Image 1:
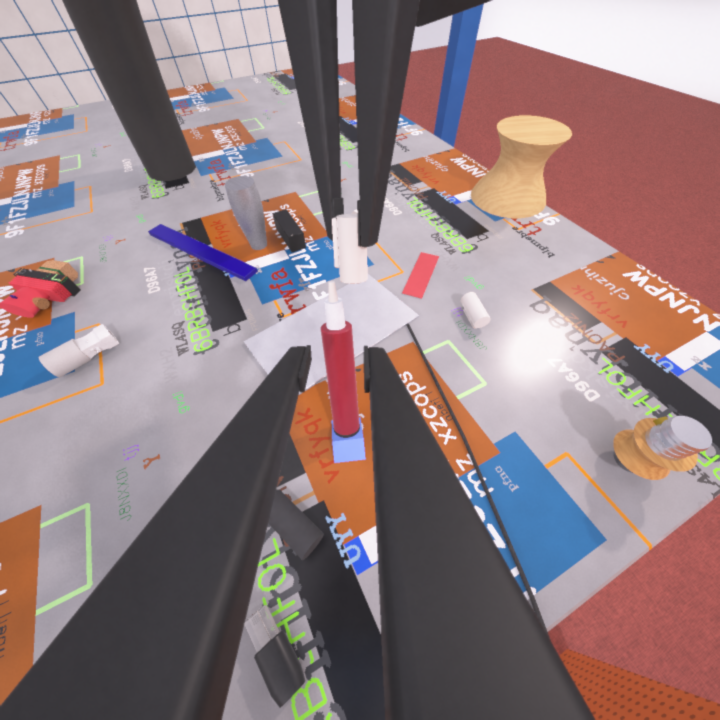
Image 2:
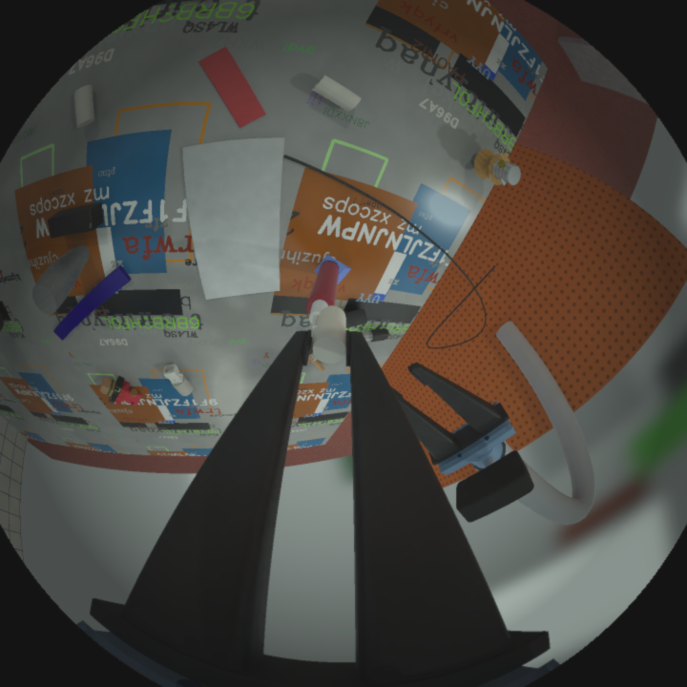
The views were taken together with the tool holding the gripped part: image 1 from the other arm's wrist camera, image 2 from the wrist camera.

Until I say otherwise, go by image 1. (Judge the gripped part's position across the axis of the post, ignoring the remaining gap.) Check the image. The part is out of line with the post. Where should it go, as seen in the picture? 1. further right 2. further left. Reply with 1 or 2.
2

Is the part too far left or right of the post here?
right

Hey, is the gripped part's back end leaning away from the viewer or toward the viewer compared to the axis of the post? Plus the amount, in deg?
0°

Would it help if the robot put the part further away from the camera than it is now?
Yes

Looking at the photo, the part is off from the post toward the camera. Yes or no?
Yes

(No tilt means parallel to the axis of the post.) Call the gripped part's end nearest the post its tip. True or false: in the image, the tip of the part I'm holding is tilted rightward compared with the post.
False

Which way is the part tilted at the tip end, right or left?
Left

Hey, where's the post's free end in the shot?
(331, 282)

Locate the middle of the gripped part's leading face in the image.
(353, 279)

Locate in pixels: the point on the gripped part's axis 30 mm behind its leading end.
(351, 218)

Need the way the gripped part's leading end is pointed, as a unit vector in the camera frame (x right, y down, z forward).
[0.02, 0.85, 0.53]

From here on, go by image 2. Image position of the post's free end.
(315, 327)

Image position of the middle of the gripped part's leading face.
(332, 317)

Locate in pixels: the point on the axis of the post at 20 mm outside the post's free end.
(310, 348)

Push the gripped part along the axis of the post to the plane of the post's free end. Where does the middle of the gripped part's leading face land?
(332, 316)

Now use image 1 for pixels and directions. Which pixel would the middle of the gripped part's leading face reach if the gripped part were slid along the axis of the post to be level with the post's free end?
(353, 282)

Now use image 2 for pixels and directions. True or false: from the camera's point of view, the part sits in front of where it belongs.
True

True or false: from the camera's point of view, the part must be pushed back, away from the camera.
True

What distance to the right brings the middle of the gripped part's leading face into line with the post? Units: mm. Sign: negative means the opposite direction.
-8.4

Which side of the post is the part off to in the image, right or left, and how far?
Right, 8.4 mm
